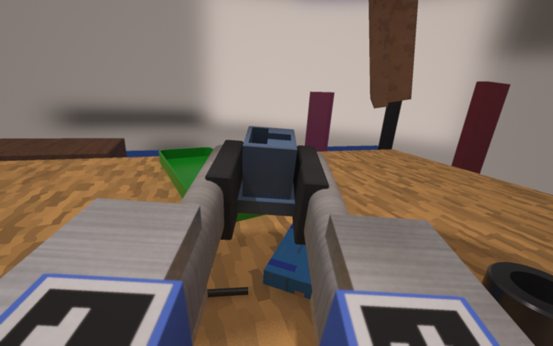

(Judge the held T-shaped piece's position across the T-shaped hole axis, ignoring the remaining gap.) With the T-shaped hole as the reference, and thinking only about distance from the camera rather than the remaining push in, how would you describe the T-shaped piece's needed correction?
Closer to the camera
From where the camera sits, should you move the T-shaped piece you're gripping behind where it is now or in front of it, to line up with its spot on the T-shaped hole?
In front
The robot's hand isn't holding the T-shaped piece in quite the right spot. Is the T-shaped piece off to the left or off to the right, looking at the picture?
It's off to the right.
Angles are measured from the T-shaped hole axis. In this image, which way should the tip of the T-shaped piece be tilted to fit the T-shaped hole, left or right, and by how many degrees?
Left, 16.3 degrees
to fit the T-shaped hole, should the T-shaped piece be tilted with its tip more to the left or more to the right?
left
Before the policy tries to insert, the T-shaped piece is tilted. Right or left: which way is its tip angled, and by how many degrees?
Right, 16.3 degrees
